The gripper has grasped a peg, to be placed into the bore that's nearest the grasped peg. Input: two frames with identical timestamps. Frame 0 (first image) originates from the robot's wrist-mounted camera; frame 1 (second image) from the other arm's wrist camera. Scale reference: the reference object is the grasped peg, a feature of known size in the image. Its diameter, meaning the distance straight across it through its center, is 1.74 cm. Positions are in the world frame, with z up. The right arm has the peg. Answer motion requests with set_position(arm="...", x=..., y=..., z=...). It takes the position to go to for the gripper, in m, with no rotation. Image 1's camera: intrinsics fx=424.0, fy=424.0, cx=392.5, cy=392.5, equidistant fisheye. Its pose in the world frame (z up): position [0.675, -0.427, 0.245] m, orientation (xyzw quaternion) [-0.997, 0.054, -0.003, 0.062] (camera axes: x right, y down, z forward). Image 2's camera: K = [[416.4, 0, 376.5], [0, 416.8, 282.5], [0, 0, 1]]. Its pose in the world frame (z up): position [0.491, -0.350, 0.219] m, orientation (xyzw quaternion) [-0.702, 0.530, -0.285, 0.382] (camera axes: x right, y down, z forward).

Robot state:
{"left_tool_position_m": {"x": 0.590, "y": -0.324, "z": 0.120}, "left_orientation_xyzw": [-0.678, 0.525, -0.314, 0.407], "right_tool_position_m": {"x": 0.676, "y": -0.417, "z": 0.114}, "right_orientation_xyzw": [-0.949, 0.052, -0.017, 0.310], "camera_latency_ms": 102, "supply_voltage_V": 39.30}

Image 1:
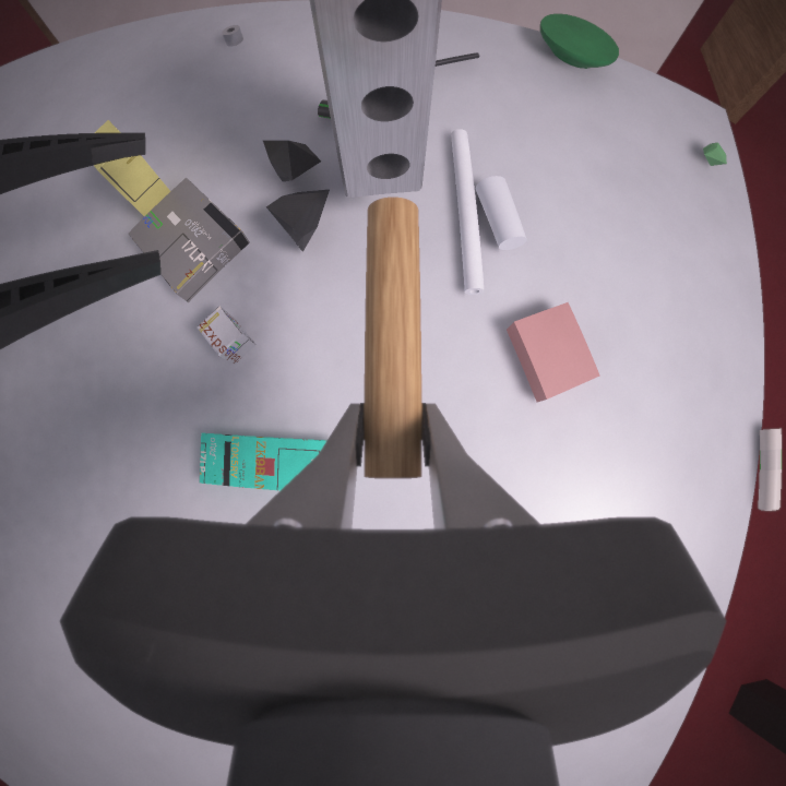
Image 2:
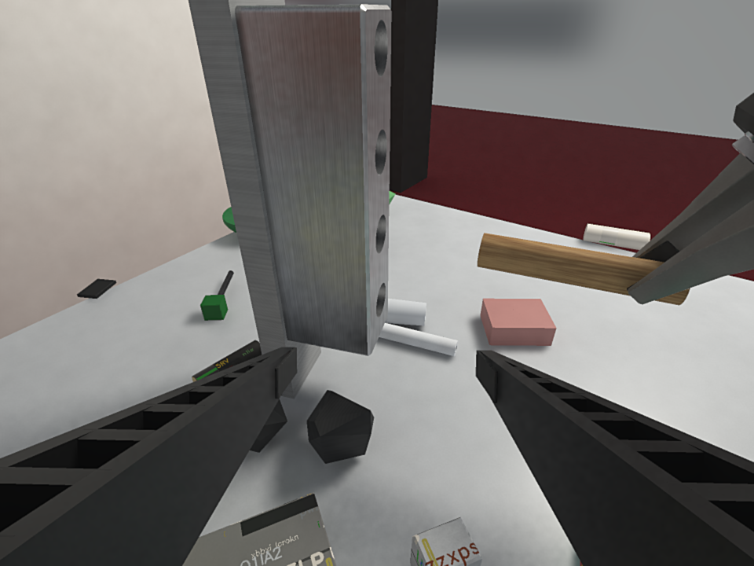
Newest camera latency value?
102 ms

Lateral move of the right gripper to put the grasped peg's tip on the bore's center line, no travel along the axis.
set_position(arm="right", x=0.680, y=-0.417, z=0.114)
